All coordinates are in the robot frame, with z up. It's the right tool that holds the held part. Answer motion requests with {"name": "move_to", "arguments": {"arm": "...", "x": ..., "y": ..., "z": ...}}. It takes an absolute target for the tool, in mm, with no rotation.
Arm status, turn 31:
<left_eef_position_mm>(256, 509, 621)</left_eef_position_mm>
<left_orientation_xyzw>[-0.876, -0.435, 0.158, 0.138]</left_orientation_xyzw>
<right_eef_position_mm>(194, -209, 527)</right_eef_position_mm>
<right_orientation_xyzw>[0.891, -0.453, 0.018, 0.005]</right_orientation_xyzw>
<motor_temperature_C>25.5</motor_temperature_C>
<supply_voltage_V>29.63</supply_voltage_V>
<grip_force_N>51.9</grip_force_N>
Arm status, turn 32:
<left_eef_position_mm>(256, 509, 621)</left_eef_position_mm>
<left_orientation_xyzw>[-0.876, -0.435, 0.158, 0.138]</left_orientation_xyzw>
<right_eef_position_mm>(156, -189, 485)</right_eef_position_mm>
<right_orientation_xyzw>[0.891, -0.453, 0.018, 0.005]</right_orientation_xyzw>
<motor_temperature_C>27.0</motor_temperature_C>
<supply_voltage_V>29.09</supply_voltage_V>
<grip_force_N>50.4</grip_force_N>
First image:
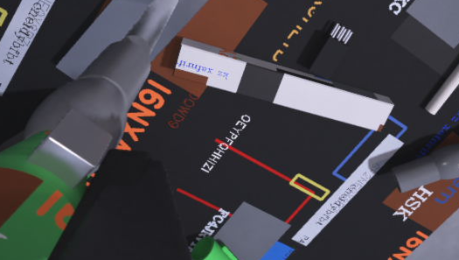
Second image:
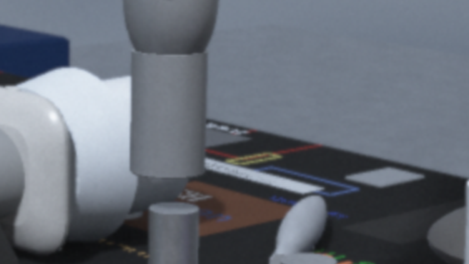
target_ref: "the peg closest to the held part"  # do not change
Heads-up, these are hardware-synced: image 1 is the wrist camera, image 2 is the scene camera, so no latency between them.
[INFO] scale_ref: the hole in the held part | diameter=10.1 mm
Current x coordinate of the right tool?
156
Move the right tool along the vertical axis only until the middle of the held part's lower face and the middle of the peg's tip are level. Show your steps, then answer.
Now at (156, -189, 485)
Move by (0, 0, -7)
x: 156 + 0 = 156
y: -189 + 0 = -189
z: 485 - 7 = 478
Answer: {"name": "move_to", "arguments": {"arm": "right", "x": 156, "y": -189, "z": 478}}
